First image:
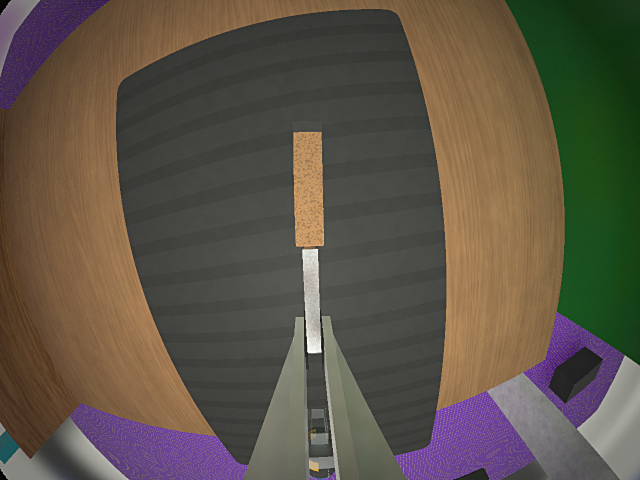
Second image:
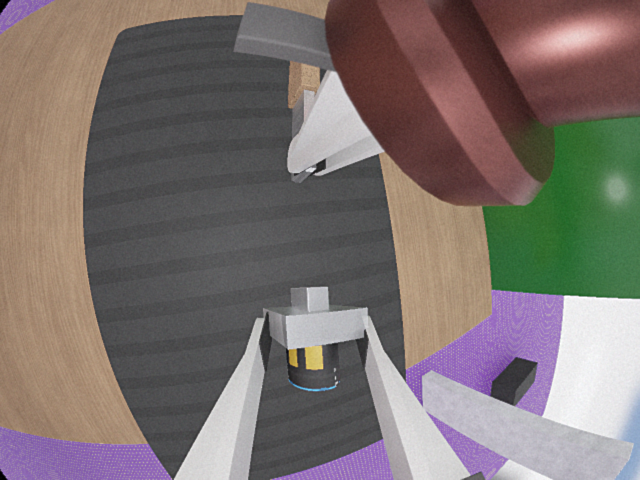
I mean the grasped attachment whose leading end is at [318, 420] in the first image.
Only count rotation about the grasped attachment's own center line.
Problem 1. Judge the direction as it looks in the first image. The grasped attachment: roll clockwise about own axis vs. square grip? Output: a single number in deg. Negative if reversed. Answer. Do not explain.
-22

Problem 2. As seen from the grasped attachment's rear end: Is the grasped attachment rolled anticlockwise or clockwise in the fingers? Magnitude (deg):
22° clockwise
